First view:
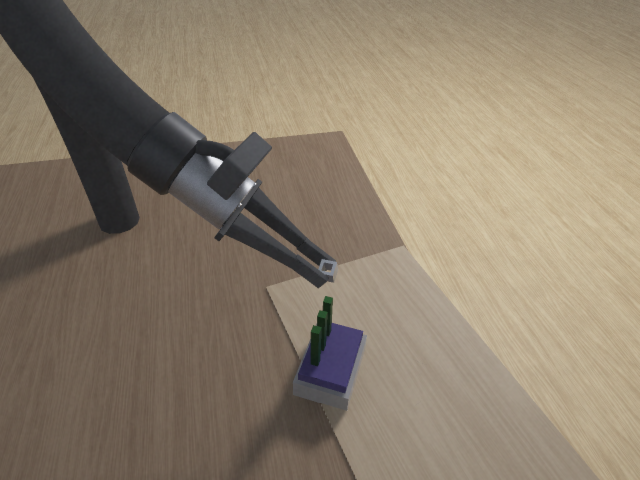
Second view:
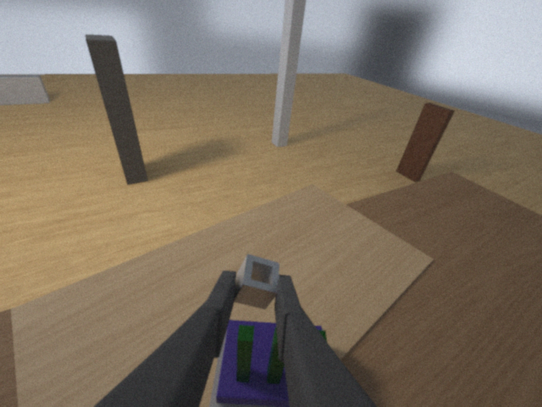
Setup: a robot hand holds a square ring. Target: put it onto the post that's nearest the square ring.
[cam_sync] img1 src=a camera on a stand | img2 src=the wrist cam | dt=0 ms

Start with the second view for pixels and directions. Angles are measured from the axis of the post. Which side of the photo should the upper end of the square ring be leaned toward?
The left.
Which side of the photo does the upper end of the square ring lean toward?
The right.
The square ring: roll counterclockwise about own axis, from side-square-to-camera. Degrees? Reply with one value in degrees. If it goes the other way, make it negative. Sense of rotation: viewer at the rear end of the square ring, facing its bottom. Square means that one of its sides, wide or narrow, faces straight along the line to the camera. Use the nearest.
23.3
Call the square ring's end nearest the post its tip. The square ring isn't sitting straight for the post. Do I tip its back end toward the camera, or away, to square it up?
Away
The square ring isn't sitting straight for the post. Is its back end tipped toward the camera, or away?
Toward
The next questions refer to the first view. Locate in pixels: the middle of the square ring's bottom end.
(328, 274)
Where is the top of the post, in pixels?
(328, 299)
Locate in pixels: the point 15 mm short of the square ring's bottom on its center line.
(327, 267)
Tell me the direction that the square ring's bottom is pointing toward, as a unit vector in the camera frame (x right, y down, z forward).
[0.12, 0.54, 0.83]
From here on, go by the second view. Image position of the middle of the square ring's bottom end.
(251, 290)
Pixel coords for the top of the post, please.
(246, 332)
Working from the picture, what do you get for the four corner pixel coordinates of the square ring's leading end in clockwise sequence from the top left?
(237, 271), (267, 280), (265, 310), (232, 302)
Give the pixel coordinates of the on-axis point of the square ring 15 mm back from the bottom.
(262, 273)
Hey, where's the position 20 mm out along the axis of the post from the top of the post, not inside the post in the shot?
(247, 313)
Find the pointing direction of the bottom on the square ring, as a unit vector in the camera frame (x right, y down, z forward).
[-0.38, 0.70, 0.60]
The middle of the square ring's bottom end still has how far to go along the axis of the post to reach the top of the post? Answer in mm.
40 mm
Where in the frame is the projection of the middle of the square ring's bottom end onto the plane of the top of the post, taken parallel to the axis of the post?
(248, 333)
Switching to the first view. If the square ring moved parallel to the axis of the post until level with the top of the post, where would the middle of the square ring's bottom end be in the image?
(327, 300)
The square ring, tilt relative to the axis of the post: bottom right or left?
Right
